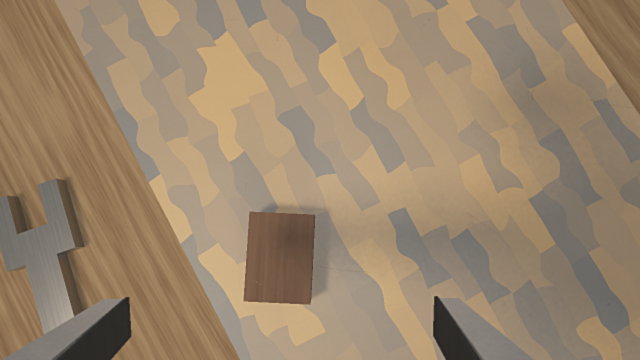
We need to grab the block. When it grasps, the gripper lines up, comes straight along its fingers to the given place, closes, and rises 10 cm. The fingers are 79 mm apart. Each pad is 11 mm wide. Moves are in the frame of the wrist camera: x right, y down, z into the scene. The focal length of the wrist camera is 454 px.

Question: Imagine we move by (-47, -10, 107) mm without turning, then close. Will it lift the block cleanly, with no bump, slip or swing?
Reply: No

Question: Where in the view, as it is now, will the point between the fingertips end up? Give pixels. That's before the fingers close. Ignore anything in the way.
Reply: (205, 230)
